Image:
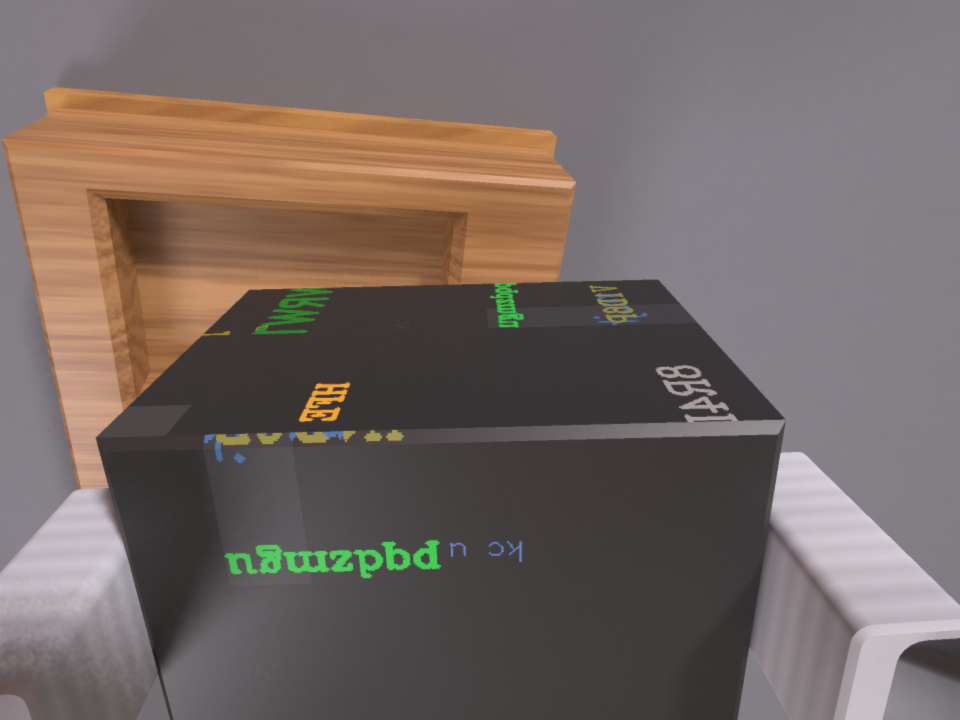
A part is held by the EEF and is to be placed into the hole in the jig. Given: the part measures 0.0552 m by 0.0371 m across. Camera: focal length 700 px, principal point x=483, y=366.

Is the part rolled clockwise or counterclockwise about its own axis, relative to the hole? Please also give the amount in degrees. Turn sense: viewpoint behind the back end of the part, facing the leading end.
counterclockwise, 7°

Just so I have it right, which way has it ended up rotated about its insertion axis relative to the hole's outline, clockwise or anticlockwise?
Anticlockwise

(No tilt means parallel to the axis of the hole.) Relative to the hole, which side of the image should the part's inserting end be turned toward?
Left

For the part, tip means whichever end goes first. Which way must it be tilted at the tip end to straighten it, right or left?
left

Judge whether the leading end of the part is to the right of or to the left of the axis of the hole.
right

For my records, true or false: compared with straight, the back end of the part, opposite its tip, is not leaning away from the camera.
True

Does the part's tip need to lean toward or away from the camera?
It needs to lean toward the camera.
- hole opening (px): x=289, y=317
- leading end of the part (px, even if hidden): x=458, y=405
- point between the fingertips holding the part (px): x=451, y=532
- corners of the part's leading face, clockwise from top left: x=258, y=293, x=649, y=283, x=634, y=503, x=291, y=512
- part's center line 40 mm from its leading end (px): x=451, y=591
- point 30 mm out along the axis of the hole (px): x=272, y=410
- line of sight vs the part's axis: 26°
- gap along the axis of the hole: 32 mm
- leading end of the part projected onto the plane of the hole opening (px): x=437, y=308
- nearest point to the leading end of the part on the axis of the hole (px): x=270, y=420
